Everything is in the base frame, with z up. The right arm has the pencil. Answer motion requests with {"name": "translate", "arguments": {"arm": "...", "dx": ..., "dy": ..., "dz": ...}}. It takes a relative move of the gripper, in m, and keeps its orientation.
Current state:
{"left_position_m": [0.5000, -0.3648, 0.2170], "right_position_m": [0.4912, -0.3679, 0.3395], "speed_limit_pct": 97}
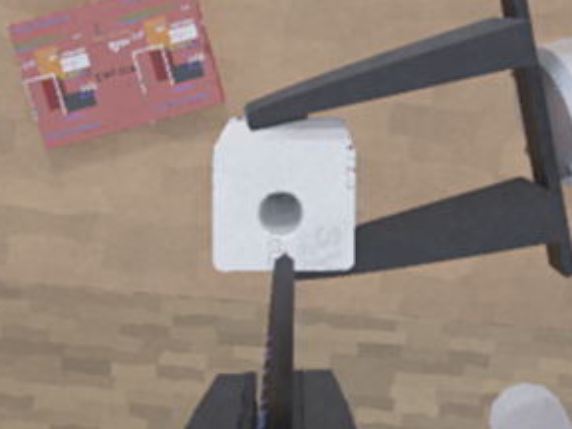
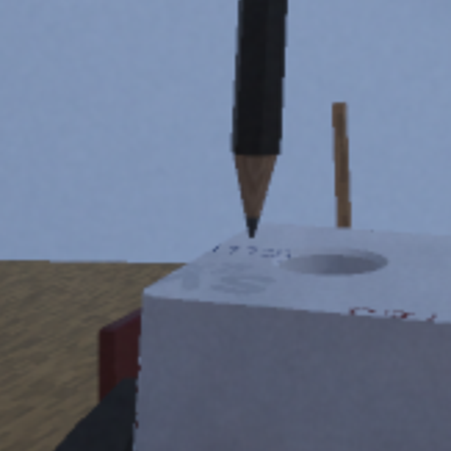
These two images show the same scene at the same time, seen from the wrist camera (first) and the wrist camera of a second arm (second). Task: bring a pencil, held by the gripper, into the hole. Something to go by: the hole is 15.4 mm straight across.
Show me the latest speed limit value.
97%

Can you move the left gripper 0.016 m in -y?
{"name": "translate", "arguments": {"arm": "left", "dx": 0.0000, "dy": -0.0160, "dz": 0.0000}}
